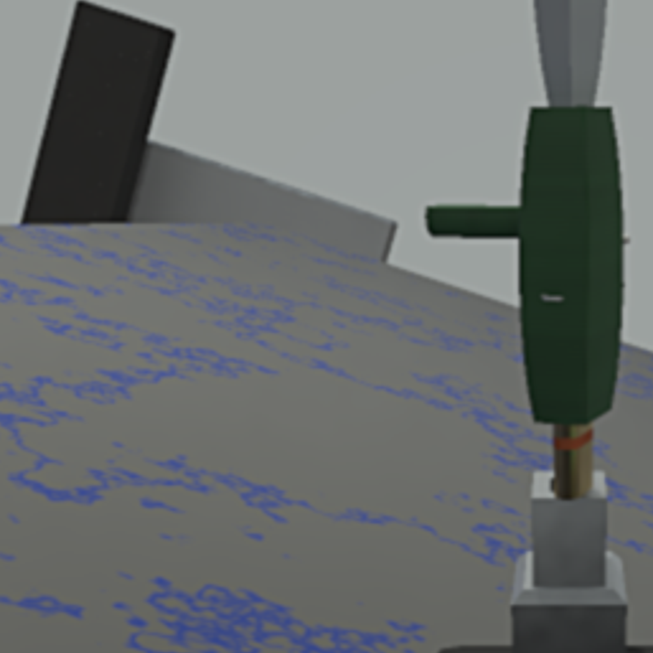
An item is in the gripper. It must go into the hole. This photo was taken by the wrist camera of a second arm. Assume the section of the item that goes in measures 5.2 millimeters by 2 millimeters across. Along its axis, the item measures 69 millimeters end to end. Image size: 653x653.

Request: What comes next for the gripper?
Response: Turn the item 19° counterclockwise, as seen from its back end. Move the item 0.0031 m away from the camera. Then push it straight in.
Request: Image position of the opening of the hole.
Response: (569, 484)
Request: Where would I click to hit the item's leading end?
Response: (574, 491)
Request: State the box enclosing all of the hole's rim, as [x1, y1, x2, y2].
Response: [551, 475, 587, 493]
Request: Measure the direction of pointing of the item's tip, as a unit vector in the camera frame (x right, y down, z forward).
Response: [0.01, 0.98, 0.20]
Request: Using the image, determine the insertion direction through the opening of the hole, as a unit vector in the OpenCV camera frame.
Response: [0.00, 0.98, 0.19]
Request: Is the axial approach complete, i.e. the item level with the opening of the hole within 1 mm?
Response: Yes
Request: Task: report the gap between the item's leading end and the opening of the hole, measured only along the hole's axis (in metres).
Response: 0.0002 m
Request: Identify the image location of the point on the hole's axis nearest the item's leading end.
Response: (569, 482)
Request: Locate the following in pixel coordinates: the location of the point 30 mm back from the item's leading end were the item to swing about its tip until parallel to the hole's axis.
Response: (574, 81)
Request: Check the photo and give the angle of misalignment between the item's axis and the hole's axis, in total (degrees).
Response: 1°
